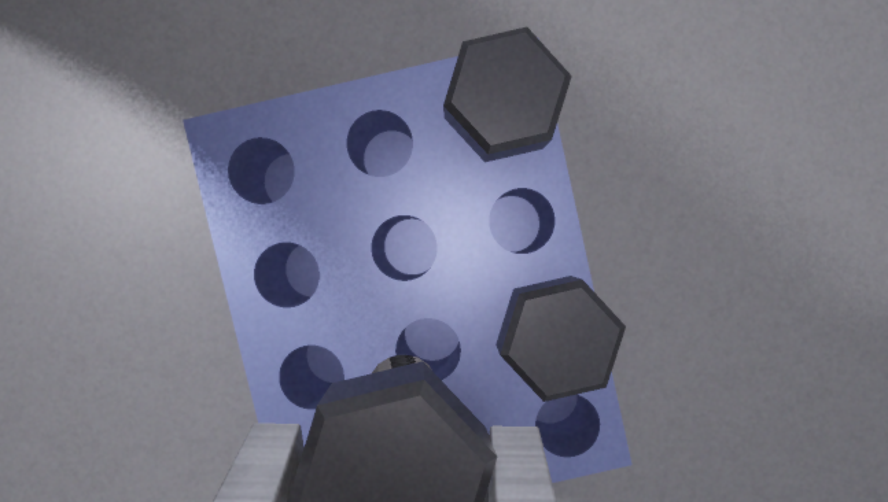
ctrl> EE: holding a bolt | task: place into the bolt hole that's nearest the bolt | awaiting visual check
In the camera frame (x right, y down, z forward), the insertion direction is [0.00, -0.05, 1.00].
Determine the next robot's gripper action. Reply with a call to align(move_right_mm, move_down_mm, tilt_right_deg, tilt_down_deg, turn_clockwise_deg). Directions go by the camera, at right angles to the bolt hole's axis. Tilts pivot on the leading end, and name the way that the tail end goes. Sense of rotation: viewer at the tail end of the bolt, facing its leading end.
align(4.7, -4.0, -4, 1, 0)
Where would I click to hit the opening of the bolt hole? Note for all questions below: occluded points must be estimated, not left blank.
(428, 350)
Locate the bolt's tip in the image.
(402, 387)
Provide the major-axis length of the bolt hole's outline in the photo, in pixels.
65
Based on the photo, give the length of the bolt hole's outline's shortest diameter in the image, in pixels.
64
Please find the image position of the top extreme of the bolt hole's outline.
(428, 318)
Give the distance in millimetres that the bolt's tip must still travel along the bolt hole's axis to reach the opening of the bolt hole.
Can't tell exactly when looking along the axis: probably 11 to 29 mm. A side view would help.
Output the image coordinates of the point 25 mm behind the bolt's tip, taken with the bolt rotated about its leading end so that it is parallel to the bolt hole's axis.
(391, 419)
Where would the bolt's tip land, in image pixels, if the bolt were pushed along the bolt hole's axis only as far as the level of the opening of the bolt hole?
(410, 365)
